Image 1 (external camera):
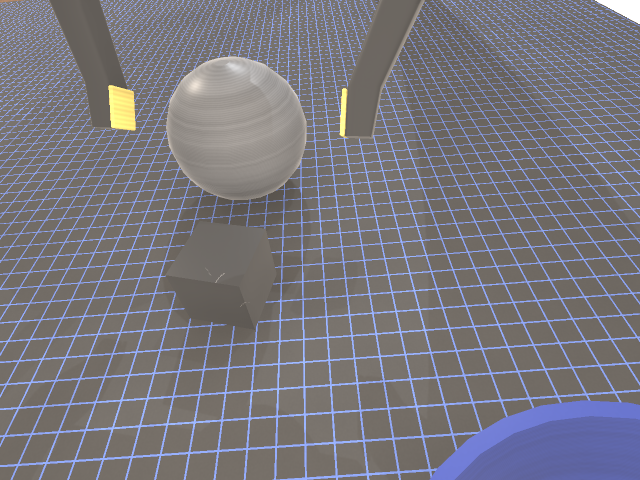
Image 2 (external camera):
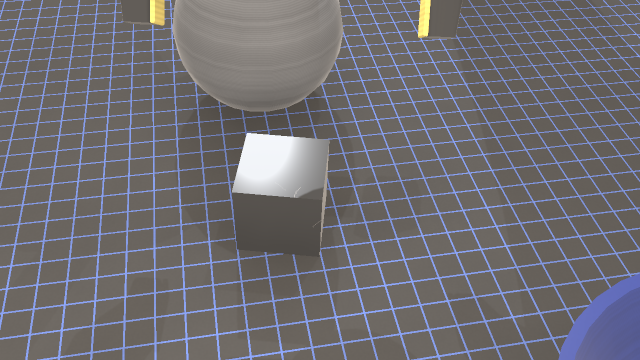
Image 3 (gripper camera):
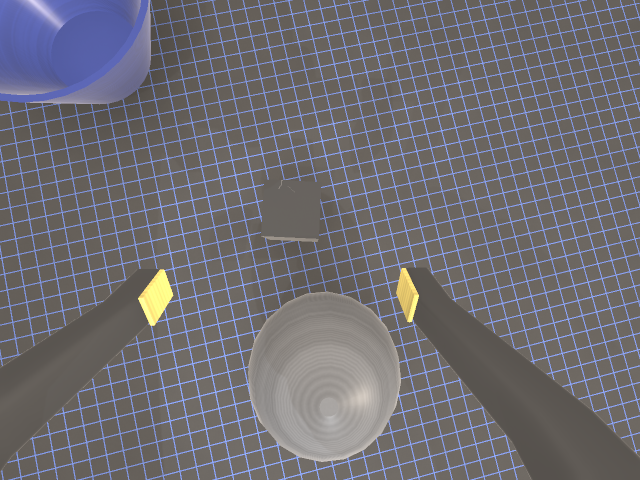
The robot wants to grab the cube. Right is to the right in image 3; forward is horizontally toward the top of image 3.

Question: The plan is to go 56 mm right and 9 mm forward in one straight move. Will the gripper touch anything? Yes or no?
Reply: No
